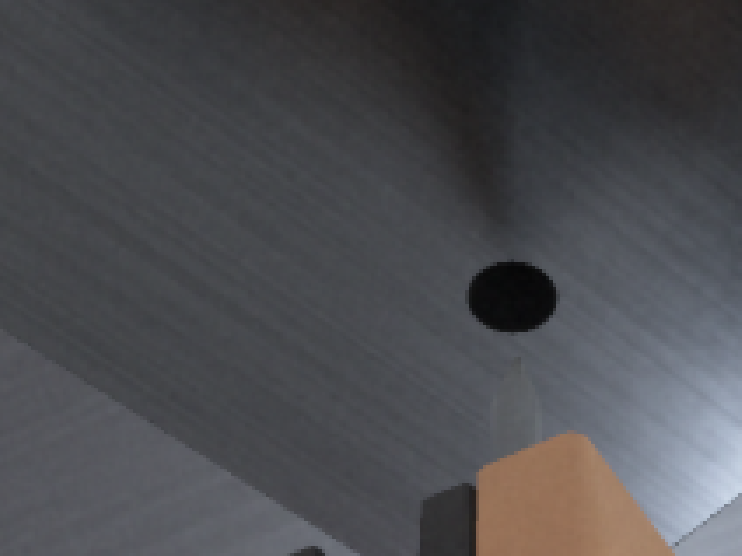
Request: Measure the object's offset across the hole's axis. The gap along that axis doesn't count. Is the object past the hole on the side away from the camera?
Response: Yes
